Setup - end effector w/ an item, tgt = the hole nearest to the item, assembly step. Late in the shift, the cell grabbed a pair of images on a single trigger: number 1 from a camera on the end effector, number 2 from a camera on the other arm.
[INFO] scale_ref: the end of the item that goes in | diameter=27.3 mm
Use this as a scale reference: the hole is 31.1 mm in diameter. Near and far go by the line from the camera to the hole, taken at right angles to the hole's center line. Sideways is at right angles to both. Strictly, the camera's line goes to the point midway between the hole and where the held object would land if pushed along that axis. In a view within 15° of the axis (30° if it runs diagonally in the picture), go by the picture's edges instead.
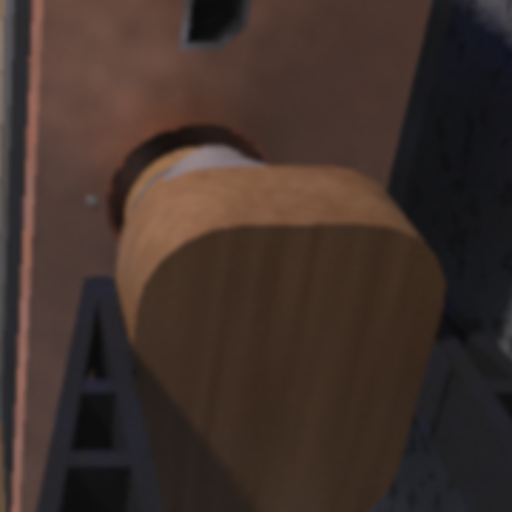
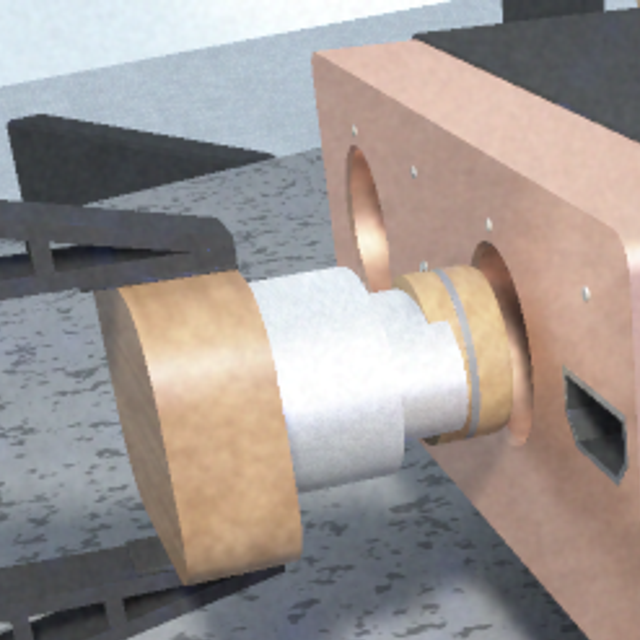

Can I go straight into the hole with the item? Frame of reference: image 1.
Yes. It's lined up and straight, so push it straight in.
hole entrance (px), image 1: (191, 200)
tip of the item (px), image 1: (194, 207)
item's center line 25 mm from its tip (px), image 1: (224, 277)
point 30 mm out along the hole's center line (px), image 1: (224, 288)
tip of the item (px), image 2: (485, 348)
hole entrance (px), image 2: (499, 345)
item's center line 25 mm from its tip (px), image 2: (336, 376)
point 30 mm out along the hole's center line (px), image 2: (319, 375)
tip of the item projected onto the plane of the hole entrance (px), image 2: (499, 346)
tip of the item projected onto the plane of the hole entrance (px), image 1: (192, 201)
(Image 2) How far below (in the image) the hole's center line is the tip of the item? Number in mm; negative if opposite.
0
